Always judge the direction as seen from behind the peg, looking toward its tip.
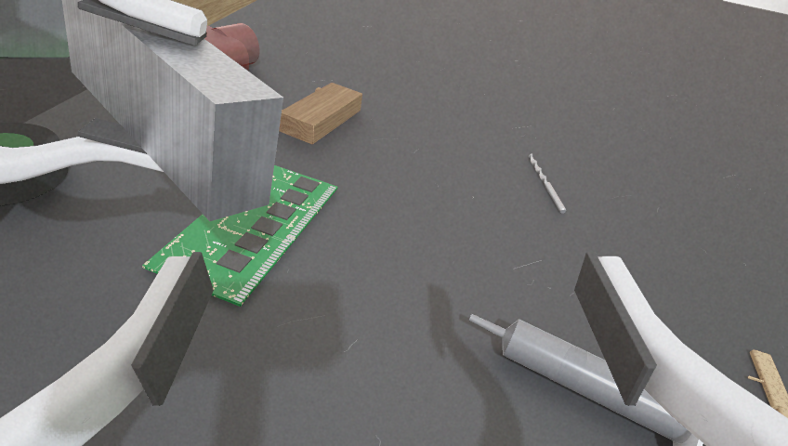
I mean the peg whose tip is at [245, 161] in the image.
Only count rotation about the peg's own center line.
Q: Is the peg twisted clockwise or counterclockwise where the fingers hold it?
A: clockwise
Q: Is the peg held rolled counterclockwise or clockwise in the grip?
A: clockwise
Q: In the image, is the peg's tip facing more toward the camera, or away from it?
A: toward
